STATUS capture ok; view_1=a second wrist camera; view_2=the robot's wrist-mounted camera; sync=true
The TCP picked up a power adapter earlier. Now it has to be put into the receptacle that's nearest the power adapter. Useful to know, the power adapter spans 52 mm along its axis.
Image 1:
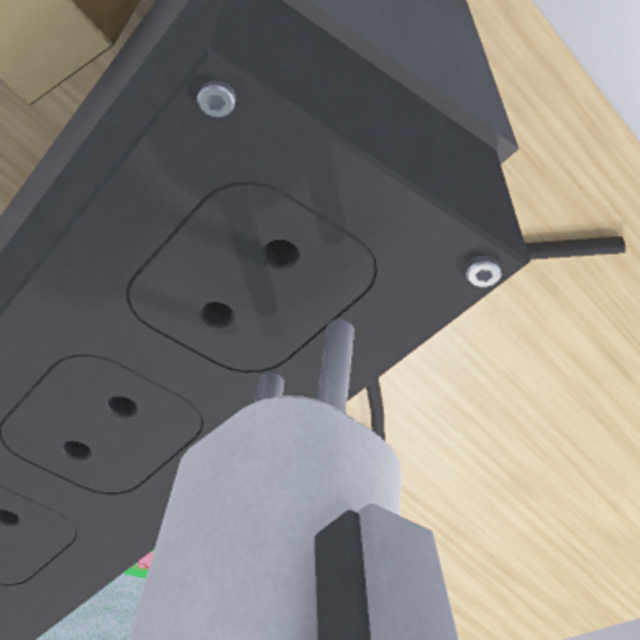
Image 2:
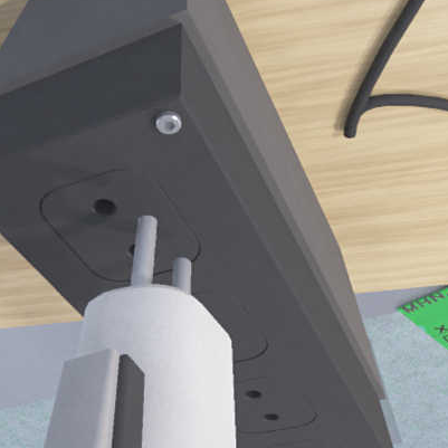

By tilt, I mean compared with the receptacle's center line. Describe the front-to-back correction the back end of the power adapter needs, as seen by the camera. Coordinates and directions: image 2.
Leaning toward the camera
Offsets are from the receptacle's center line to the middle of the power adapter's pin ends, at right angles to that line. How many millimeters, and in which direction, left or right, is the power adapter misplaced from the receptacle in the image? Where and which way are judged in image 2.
11.0 mm, right
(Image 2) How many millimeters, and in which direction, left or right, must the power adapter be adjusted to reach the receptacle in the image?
11.0 mm, left
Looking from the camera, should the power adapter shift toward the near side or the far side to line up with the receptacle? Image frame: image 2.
Far side
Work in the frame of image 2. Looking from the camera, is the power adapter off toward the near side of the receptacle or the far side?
Near side
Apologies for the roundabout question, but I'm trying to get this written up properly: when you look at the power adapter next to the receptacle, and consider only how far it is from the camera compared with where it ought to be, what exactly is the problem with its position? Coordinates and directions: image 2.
It's too close to the camera
